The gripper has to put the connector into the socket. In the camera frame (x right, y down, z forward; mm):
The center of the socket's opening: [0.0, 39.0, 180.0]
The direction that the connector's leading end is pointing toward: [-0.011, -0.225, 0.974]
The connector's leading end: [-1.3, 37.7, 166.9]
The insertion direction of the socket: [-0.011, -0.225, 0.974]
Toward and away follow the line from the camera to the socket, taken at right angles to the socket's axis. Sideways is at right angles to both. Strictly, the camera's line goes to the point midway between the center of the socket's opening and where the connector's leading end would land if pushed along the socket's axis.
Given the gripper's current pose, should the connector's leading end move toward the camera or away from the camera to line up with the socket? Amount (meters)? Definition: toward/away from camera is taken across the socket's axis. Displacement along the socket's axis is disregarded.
Away, 0.0042 m
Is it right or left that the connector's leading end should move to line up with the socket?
Right
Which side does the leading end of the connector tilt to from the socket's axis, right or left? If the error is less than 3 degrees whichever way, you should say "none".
none
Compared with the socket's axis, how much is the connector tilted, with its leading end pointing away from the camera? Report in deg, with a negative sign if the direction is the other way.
0
